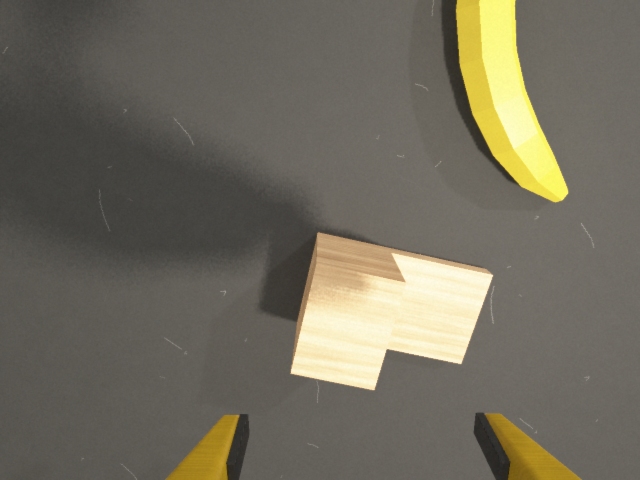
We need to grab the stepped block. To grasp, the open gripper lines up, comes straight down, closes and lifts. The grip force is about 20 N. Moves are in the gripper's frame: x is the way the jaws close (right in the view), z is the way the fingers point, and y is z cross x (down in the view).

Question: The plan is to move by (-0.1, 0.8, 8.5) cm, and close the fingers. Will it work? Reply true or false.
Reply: true

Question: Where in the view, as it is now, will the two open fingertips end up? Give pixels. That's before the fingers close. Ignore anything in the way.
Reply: (278, 316) and (411, 315)
